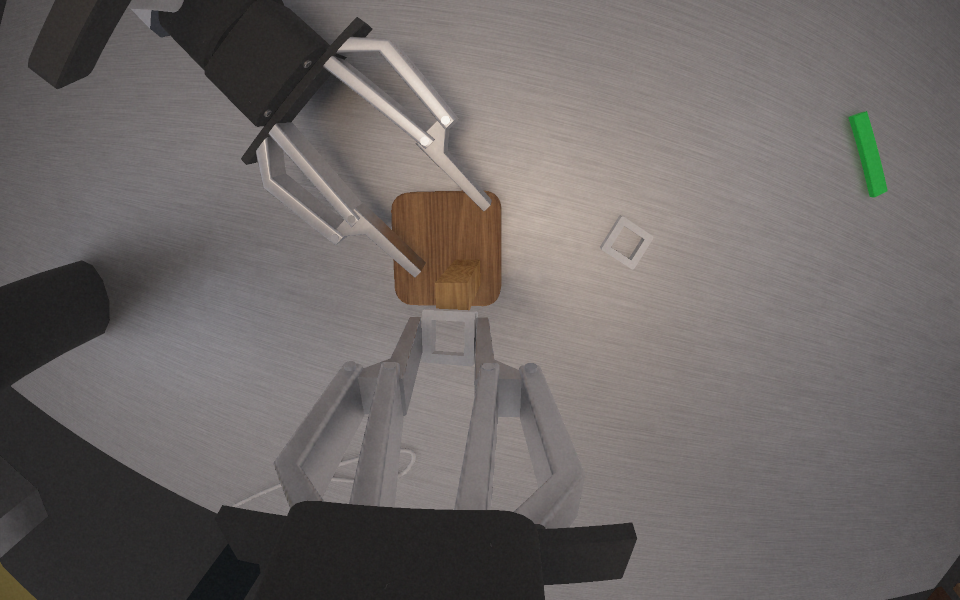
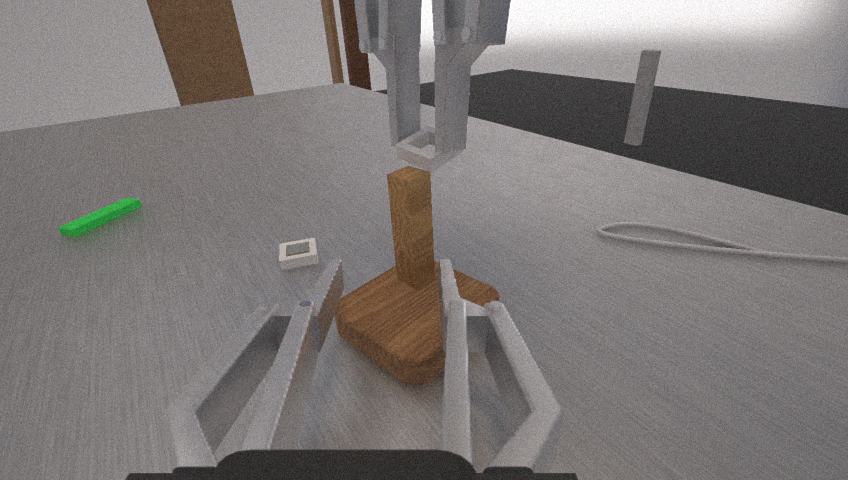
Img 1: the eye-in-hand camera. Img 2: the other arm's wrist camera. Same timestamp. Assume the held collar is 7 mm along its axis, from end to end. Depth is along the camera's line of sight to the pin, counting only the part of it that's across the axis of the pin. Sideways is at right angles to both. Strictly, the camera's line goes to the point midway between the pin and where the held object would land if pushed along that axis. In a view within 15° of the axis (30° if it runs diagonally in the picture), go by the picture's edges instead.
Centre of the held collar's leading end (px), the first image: (451, 335)
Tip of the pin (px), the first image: (451, 298)
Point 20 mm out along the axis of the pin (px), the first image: (444, 310)
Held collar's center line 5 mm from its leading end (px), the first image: (449, 337)
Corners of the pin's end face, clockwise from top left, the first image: (435, 282), (467, 283), (467, 314), (436, 313)
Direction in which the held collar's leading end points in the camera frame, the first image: [0.19, -0.07, 0.98]
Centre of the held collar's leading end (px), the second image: (430, 154)
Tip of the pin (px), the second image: (408, 173)
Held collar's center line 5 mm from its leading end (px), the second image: (429, 145)
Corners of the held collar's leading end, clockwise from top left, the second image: (396, 158), (428, 138), (464, 151), (431, 173)
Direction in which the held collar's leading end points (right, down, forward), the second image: [0.09, 0.75, 0.66]
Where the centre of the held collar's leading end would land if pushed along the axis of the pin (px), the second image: (430, 163)
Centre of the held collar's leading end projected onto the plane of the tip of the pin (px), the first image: (453, 332)

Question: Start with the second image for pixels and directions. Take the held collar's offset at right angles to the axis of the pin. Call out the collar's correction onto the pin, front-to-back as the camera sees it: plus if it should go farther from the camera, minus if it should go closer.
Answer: -12.0 mm

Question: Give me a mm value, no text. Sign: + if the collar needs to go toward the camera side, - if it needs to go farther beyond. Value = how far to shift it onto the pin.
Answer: 12.0

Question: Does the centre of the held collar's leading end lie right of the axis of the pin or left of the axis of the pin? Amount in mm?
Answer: 11.3 mm right

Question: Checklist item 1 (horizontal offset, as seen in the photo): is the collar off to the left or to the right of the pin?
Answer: Right

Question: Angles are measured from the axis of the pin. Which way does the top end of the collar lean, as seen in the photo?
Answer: Left

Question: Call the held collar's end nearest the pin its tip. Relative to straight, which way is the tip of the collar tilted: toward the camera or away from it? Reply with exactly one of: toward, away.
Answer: away

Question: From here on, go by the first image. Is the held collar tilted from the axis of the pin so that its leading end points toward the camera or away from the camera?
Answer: Away

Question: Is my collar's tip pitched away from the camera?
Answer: Yes.
